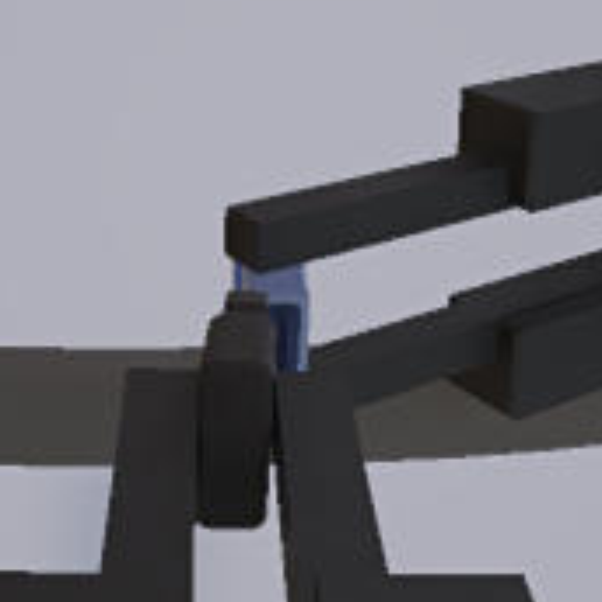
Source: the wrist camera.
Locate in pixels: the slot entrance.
(277, 356)
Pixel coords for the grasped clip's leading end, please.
(244, 342)
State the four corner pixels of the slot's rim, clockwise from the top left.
(258, 303), (301, 303), (295, 408), (253, 408)
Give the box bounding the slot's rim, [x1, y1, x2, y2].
[253, 303, 301, 408]
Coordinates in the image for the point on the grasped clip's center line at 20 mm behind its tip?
(239, 386)
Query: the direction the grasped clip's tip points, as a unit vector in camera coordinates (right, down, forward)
[-0.02, -0.19, 0.98]
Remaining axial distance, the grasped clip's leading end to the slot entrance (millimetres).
13 mm
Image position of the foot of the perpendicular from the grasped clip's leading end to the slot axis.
(283, 392)
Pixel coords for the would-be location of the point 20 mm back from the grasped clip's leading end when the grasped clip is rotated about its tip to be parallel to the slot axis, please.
(252, 403)
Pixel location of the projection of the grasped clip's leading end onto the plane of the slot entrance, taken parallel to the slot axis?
(240, 308)
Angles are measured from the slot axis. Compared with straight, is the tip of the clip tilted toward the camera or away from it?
The tip is tilted 8° away from the camera.
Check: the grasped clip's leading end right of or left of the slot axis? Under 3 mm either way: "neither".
left
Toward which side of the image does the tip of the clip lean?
Right
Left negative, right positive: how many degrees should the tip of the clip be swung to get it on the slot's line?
-4°
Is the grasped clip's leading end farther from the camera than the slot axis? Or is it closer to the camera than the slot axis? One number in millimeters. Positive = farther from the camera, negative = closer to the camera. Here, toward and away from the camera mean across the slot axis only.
-9
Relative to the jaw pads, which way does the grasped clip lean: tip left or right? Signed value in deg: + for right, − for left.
4
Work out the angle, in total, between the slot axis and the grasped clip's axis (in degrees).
8
